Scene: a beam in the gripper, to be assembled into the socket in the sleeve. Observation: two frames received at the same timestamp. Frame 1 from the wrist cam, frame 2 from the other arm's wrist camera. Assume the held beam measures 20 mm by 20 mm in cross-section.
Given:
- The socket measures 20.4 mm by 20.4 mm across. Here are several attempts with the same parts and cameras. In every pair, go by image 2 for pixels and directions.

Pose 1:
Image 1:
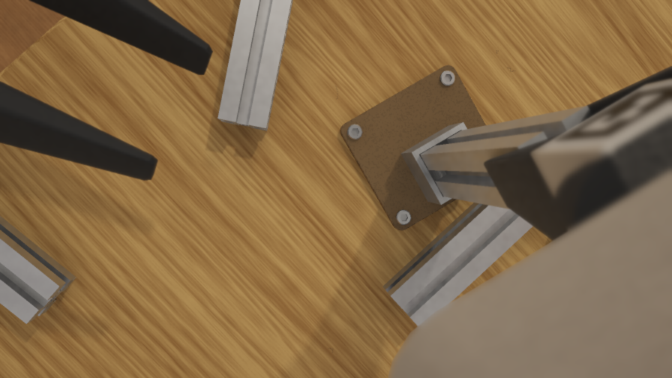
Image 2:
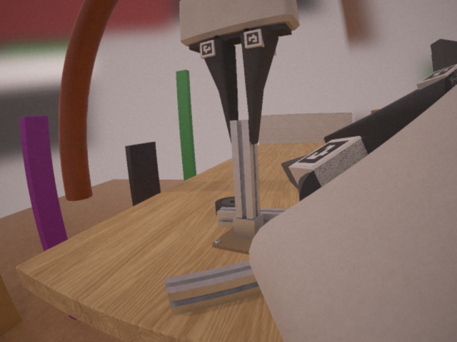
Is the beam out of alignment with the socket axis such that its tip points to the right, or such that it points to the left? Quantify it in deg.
0 degrees
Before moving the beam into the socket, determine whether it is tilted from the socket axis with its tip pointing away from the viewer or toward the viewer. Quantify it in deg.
0 degrees
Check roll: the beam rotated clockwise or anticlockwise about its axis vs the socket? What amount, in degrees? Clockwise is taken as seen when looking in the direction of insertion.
0 degrees
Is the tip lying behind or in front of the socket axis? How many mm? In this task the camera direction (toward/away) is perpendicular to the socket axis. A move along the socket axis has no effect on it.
0.0 mm
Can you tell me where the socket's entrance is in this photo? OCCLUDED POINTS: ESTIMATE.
x=248, y=215

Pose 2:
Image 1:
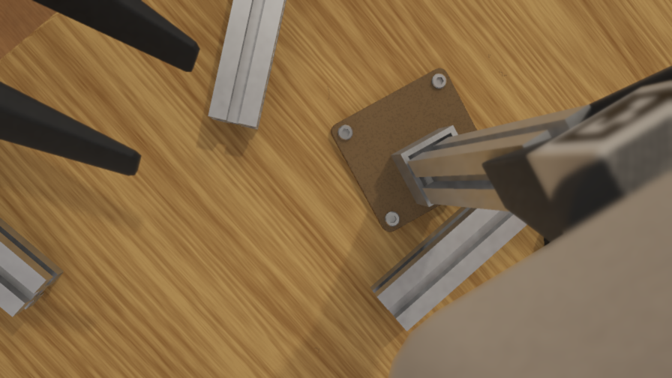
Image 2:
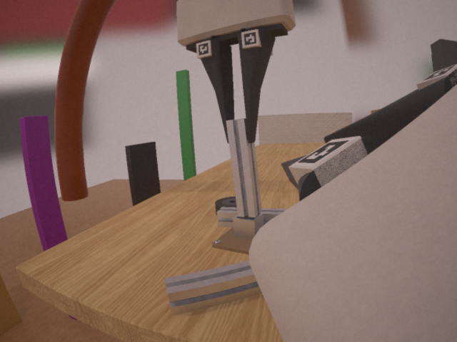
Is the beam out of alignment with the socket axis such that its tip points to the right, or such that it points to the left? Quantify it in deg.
Right, 4 degrees
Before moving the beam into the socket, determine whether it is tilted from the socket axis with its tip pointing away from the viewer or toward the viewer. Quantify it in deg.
Toward, 2 degrees
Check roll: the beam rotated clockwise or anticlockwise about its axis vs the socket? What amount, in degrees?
Anticlockwise, 1 degree
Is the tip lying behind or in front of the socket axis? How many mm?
Behind, 0.1 mm
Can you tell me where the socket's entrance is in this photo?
x=248, y=215
